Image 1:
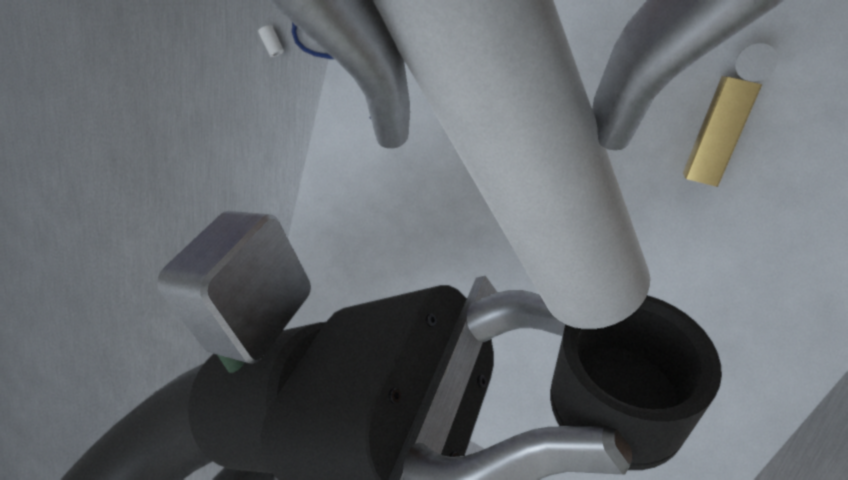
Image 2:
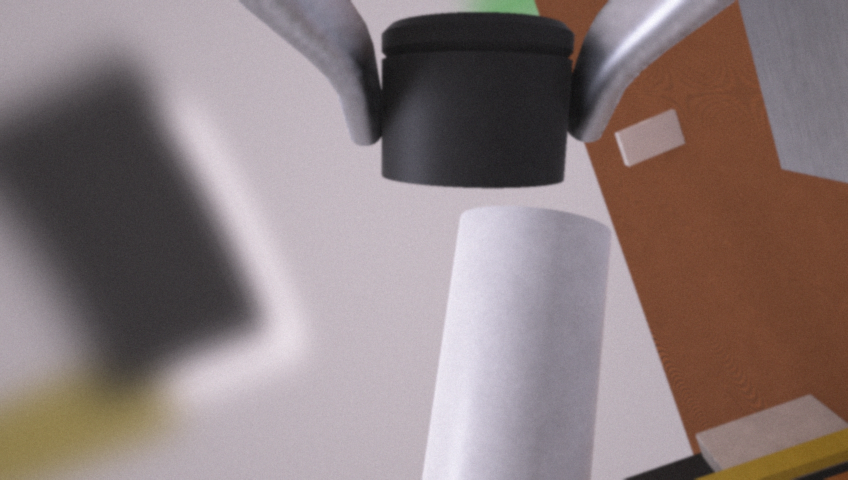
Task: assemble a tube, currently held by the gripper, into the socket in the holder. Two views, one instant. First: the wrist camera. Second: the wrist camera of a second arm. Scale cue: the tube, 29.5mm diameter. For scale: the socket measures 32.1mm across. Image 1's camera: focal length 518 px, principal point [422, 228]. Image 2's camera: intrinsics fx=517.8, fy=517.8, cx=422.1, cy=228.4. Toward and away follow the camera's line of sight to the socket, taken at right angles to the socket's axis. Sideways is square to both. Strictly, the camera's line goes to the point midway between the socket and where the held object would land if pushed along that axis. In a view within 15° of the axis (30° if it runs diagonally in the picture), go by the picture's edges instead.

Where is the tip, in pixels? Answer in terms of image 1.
[594, 284]

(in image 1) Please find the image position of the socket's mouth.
[639, 349]

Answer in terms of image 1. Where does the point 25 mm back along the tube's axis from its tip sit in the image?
[567, 225]

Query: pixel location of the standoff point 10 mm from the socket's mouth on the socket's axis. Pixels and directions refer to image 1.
[648, 327]

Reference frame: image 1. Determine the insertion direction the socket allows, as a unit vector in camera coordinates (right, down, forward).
[0.05, 0.72, 0.69]

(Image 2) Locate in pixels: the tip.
[533, 227]

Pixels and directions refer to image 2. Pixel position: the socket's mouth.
[471, 175]

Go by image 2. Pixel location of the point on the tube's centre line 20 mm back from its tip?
[521, 327]

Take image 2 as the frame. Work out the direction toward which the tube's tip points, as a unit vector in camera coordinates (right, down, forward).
[0.16, -0.97, 0.20]

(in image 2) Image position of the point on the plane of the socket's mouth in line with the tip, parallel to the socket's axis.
[536, 185]

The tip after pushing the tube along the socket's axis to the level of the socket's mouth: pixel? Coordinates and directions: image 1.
[589, 302]

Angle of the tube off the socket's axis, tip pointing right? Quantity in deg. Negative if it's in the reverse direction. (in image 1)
+23

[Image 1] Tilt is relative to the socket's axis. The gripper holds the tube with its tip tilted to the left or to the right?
The tip is tilted to the right.

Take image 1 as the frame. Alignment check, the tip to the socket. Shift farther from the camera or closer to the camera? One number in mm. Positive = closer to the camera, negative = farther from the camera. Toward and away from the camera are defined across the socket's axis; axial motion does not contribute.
+9.8

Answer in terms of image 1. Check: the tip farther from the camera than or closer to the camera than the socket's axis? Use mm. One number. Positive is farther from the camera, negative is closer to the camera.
+9.8

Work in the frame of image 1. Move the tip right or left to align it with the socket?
right

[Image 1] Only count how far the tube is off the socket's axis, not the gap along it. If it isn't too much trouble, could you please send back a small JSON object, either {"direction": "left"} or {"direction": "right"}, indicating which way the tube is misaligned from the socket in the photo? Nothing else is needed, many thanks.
{"direction": "left"}

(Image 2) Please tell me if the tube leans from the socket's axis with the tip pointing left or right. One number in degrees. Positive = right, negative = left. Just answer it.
+4
